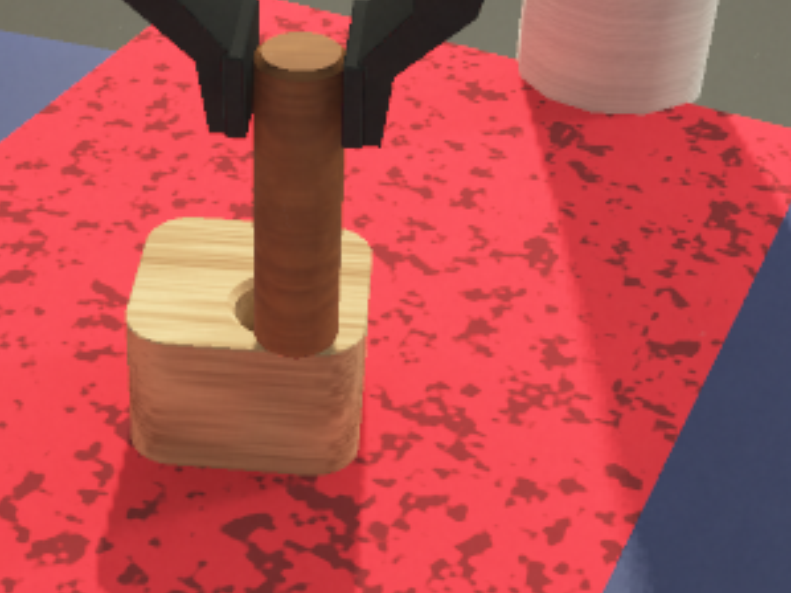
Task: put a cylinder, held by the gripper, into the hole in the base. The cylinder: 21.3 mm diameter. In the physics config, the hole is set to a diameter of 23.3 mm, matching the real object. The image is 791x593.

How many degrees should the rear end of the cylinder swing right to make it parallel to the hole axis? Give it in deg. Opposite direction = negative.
0

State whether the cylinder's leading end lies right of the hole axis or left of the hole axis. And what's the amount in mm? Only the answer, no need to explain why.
4 mm right

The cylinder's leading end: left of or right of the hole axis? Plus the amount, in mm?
4 mm right

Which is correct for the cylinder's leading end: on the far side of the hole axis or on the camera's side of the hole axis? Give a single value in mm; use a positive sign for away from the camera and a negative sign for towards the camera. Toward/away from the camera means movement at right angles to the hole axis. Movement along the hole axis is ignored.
-15

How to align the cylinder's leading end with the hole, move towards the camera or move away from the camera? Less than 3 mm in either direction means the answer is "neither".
Away

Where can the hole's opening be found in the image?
(278, 304)

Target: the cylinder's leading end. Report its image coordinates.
(295, 335)

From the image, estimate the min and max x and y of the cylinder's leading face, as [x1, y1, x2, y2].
[260, 313, 330, 358]

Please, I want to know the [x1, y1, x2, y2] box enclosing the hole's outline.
[234, 277, 323, 331]

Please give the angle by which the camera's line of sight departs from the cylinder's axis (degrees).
51

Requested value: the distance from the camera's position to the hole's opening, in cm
41.6 cm

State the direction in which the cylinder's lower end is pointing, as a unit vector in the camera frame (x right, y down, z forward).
[-0.01, 0.80, 0.61]

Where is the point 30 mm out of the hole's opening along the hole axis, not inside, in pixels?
(280, 208)

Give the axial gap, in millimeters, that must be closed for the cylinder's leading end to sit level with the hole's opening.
2 mm

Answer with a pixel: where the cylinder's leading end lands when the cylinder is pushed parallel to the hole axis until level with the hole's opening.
(295, 341)

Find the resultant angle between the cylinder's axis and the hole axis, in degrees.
1
